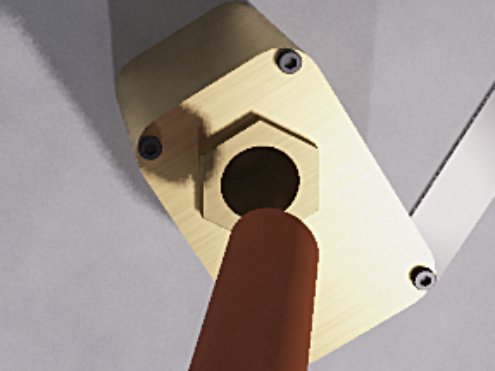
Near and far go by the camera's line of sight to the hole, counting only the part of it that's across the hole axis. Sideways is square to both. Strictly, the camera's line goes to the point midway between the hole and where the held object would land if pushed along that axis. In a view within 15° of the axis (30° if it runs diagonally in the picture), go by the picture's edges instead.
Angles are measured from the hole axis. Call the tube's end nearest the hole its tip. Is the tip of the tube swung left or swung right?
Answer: It's swung right.

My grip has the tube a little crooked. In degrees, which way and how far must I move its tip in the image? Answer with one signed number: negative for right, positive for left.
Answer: 18.4°

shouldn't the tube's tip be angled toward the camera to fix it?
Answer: yes

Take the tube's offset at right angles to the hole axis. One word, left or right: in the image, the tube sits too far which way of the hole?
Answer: left

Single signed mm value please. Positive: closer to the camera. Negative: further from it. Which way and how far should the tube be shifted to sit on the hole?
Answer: 2.9
